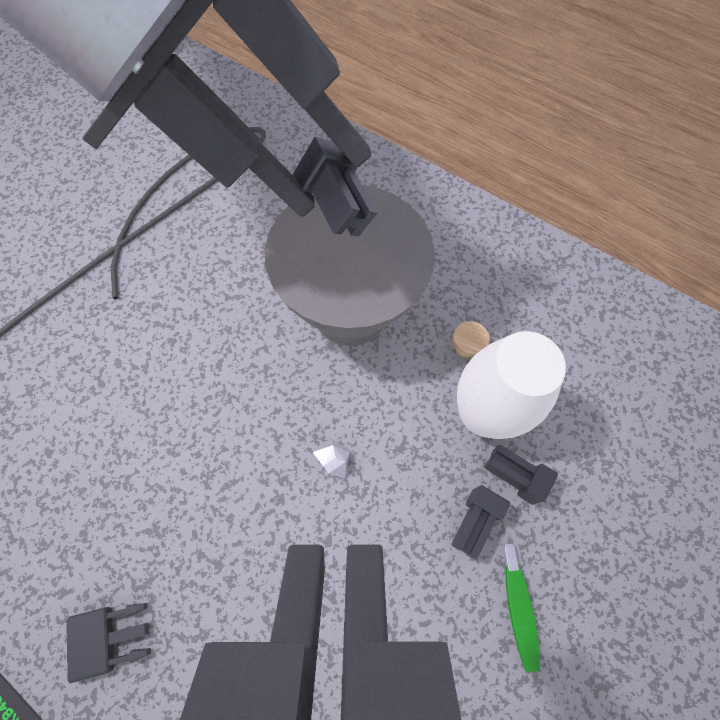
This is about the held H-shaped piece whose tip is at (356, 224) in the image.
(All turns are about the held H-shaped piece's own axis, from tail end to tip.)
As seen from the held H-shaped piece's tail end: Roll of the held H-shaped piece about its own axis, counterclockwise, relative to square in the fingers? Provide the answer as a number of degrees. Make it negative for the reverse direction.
-20
